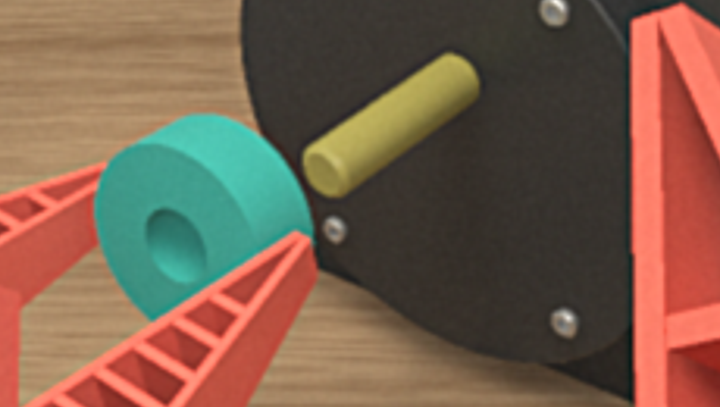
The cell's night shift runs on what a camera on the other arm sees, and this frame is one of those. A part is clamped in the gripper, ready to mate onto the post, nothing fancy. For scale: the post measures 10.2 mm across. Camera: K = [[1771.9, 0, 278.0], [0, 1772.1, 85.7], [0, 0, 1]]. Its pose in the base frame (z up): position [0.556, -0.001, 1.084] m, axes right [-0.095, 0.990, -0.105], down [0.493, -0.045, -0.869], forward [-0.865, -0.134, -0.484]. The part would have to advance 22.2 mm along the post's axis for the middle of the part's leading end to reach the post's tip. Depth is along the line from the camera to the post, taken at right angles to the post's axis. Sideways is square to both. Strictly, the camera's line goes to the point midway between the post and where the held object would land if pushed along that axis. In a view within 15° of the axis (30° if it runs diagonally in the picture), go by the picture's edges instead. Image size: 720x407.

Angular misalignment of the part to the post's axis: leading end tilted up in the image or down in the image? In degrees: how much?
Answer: down, 2 degrees

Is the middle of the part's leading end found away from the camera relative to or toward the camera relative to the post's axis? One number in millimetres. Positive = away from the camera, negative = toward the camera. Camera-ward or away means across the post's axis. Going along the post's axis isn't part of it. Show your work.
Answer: Leading end at (229, 212), post at (322, 174)
Gap along the axis ≈ 22.2 mm
Pushed straight on, it lands at (318, 151)
Its miss has a component of 9.7 px toward the camera
Scale that way ≈ 3.6 px/mm
Offset = 9.7 / 3.6 = 2.7 mm
So: -2.7

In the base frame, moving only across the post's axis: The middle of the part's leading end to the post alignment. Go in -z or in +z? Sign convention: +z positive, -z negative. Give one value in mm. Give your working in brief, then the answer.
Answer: Move down in the image ≈ 3.6 mm, along [0.39, 0.53, -0.75]
Move away from the camera ≈ 2.7 mm, along [-0.45, -0.60, -0.66]
z: 3.6 × -0.75 + 2.7 × -0.66 = -4.5 mm
So: -4.5

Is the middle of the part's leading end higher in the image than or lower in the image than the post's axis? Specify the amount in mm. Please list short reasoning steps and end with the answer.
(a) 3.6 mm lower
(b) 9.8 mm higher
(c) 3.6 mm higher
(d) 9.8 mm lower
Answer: Leading end at (229, 212), post at (322, 174)
Gap along the axis ≈ 22.2 mm
Pushed straight on, it lands at (318, 151)
Its miss has a component of 21.0 px up in the image
Scale that way ≈ 5.89 px/mm
Offset = 21.0 / 5.89 = 3.6 mm
So: c

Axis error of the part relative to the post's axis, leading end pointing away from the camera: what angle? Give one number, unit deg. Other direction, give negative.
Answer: 8

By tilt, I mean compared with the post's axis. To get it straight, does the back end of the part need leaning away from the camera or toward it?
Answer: Away from the camera

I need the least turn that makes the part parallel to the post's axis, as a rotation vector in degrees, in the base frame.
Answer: [4, 6, -5]

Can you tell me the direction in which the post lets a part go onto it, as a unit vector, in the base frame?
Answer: [-0.80, 0.59, 0.00]

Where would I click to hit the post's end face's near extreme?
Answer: (334, 166)

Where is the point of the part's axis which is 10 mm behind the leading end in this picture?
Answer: (189, 236)

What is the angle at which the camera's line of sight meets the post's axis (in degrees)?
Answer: 52 degrees

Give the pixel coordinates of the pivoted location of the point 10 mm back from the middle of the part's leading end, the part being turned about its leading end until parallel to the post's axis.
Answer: (186, 241)
